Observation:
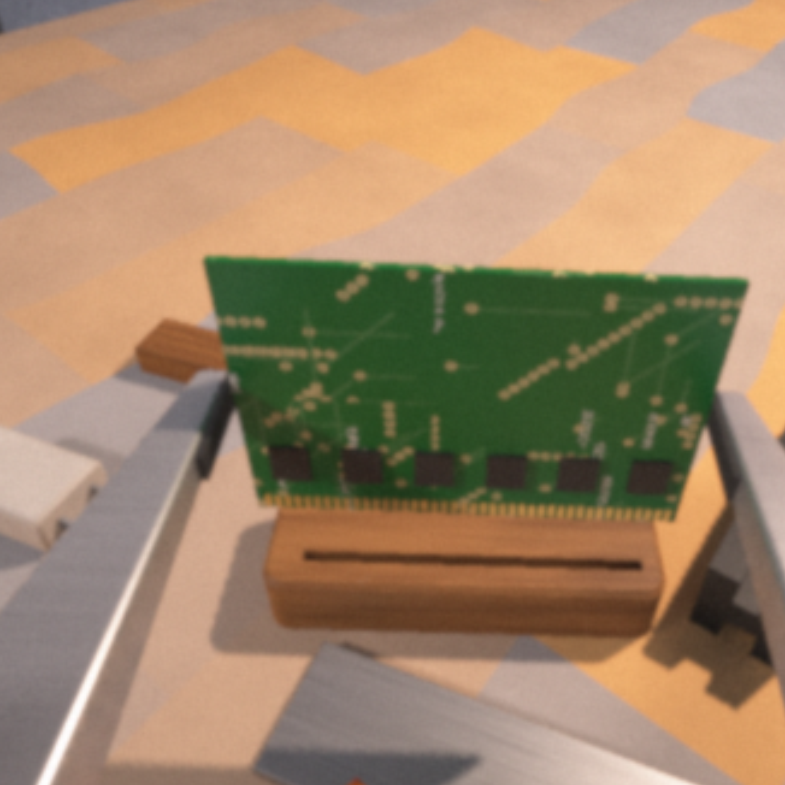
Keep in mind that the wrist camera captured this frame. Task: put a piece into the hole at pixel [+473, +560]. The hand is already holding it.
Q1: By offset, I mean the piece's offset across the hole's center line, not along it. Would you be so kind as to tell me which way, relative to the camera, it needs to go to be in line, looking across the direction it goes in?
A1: Away from the camera

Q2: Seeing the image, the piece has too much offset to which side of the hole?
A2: The left

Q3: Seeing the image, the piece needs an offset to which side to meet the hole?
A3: The right
